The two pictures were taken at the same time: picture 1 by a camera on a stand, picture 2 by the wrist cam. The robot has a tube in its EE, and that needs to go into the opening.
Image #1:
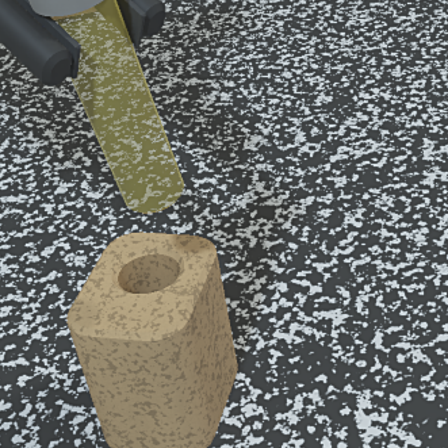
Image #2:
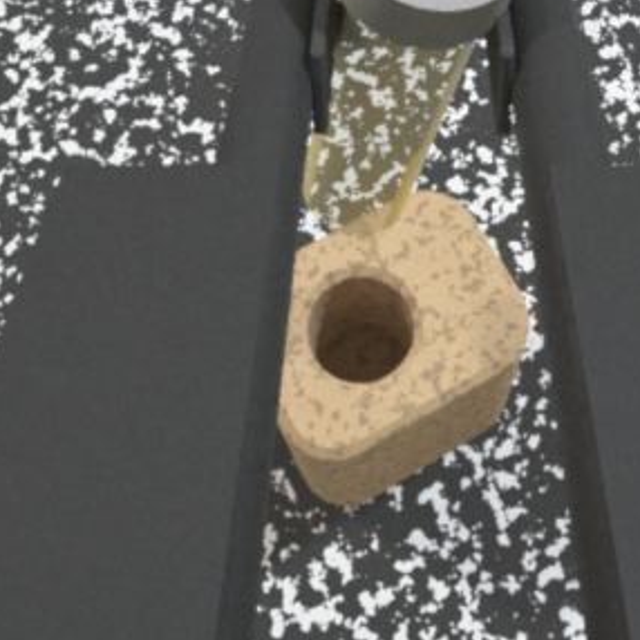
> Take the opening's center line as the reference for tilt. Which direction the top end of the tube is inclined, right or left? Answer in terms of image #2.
It is inclined to the right.

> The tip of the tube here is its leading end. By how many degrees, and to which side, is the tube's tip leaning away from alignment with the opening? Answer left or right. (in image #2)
9 degrees, left

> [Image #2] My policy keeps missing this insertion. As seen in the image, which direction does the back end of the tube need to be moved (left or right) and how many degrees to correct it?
Left, 9 degrees

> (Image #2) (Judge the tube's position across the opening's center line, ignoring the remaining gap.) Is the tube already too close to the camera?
No

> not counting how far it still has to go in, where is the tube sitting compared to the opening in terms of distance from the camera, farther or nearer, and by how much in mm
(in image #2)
farther, 12 mm

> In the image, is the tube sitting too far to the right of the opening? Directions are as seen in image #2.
Yes

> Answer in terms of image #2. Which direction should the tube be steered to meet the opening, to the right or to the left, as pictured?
It should be steered to the left.
